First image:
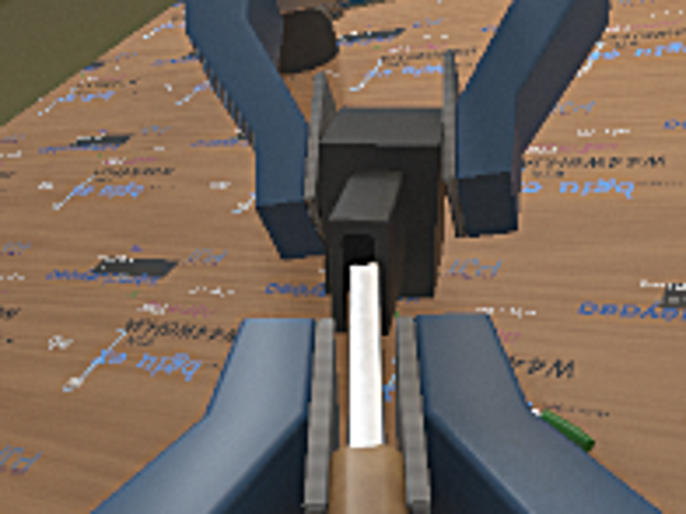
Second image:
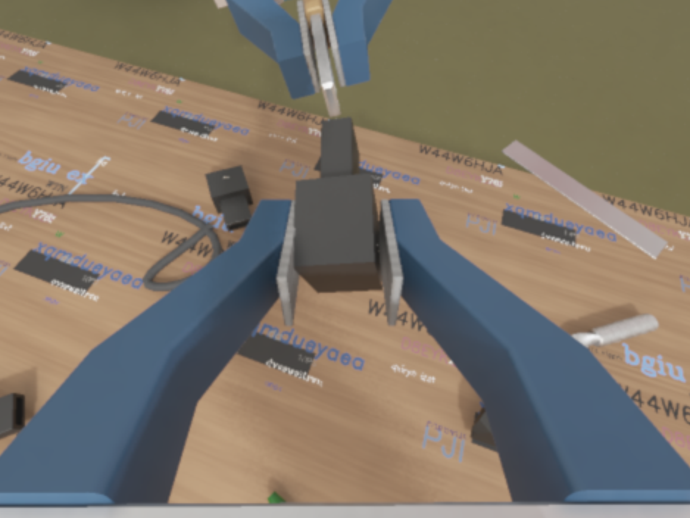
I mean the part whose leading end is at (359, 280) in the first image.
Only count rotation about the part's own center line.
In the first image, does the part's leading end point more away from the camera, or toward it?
toward

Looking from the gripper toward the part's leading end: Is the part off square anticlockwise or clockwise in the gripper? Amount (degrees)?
9.6° anticlockwise
